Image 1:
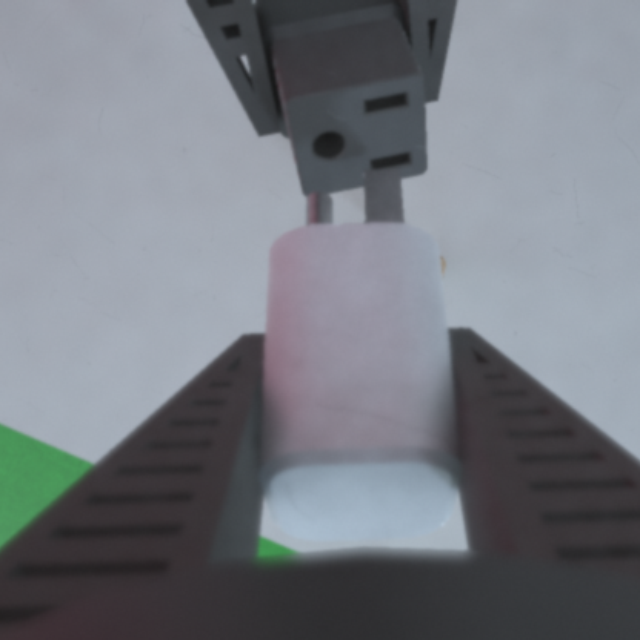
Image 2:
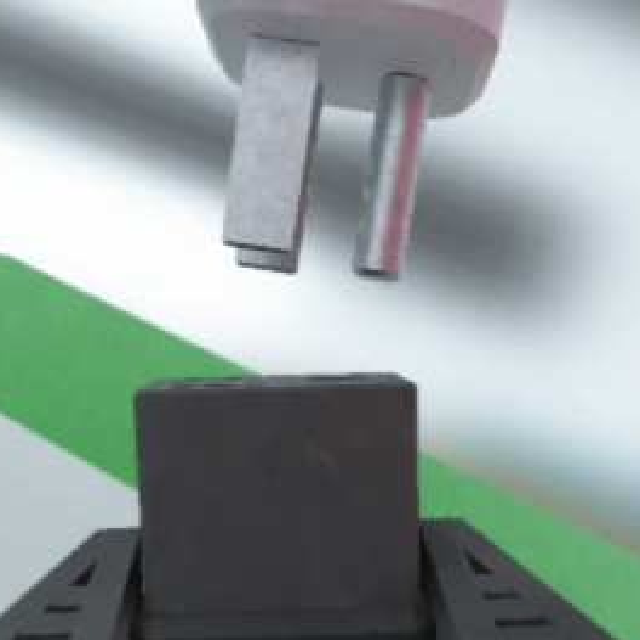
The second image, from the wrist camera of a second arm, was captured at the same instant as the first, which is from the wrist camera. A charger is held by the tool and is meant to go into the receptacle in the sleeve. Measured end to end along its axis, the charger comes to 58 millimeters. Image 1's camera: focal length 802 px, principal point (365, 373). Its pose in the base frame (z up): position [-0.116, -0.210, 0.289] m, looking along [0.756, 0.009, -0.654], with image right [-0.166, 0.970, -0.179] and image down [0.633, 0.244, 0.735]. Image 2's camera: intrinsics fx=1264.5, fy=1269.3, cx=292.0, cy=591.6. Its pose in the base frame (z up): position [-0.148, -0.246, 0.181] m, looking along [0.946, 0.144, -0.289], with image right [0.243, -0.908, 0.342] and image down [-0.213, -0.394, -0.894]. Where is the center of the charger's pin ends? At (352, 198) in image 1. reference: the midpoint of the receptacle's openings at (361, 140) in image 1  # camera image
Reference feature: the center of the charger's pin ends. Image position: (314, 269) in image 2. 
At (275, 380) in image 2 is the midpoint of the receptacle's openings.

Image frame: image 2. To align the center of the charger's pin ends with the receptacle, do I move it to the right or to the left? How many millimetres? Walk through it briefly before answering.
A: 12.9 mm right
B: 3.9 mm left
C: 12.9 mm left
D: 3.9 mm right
Leading end at (314, 269), receptacle at (275, 380)
Gap along the axis ≈ 10.0 mm
Pushed straight in, it lands at (316, 376)
Its miss has a component of 41.7 px to the right
Scale that way ≈ 10.57 px/mm
Offset = 41.7 / 10.57 = 3.9 mm
Answer: B

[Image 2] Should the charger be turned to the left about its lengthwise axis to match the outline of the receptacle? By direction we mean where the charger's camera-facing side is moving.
no

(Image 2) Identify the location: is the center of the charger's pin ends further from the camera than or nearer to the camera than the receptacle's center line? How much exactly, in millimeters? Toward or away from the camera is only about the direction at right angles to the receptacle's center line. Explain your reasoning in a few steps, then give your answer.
Image 2: leading end at (314, 269), receptacle at (275, 380)
Image 1: leading end at (352, 198), receptacle at (361, 140)
Let g be the gap along the axis, d the offset away from image 2's camera, and s the offset to the right in image 2
s ≈ 3.9 mm
In image 2 it looks 10.2 mm out along the axis: 1.0 g + 0.05 d = 10.2
In image 1 it looks 8.9 mm out along the axis: 0.61 g + 0.78 d - 0.15 s = 8.9
Solving: g = 10.0 mm, d = 4.4 mm
Answer: further, 4.4 mm

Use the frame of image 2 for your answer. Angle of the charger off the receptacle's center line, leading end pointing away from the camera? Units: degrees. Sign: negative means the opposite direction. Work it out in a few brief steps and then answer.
If it were straight, the charger would be seen about 92° from end-on
It's seen about 98° from end-on
Its rear end leans 98 - 92 = 6° further from the camera, so its leading end points nearer to the camera
Answer: -6

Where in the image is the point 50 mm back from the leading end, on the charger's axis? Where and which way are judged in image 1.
(360, 452)

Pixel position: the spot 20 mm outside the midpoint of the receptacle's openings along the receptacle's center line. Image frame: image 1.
(385, 212)

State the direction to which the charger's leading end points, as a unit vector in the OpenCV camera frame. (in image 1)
[-0.03, -0.85, 0.53]

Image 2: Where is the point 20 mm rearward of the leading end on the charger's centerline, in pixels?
(347, 50)

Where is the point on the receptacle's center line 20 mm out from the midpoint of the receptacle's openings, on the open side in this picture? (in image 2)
(268, 153)

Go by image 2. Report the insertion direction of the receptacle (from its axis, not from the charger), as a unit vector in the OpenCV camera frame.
[0.03, 0.98, 0.21]

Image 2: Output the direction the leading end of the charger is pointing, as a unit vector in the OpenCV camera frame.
[-0.15, 0.98, 0.12]

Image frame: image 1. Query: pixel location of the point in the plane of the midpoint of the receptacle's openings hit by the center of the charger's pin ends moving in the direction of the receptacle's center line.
(342, 163)
